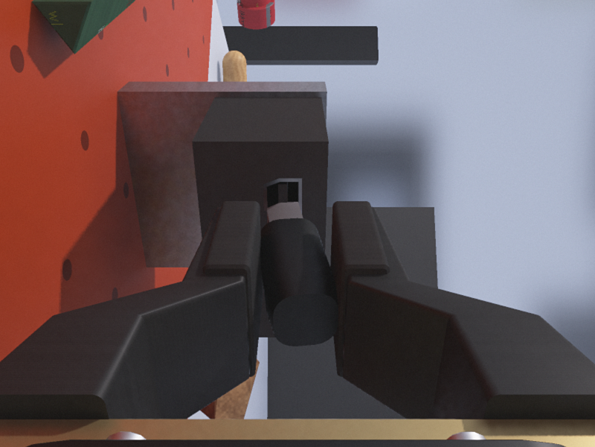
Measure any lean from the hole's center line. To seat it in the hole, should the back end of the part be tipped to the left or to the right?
left
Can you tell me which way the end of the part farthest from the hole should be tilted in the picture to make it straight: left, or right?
Left
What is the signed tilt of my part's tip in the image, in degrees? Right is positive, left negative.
-7°
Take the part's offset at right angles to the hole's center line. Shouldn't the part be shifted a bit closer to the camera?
Yes
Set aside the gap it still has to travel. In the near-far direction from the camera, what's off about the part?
It's too far from the camera.
